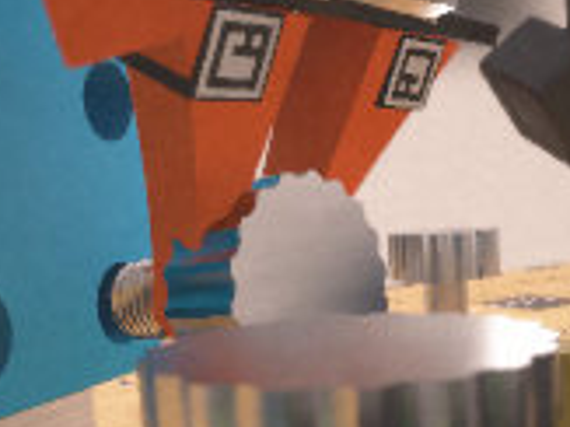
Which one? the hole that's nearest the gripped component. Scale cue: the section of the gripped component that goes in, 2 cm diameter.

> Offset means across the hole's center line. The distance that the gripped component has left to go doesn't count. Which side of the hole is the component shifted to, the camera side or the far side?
The far side, 2.7 mm.
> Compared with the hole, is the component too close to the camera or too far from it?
Too far
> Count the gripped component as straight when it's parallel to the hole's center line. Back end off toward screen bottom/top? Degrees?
Toward screen top, 2.3°
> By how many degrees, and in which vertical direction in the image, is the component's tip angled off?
2.3° down
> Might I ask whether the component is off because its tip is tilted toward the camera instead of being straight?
No
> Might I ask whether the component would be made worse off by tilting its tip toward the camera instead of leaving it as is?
No
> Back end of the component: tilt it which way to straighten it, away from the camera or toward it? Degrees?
Away from the camera, 18.8°
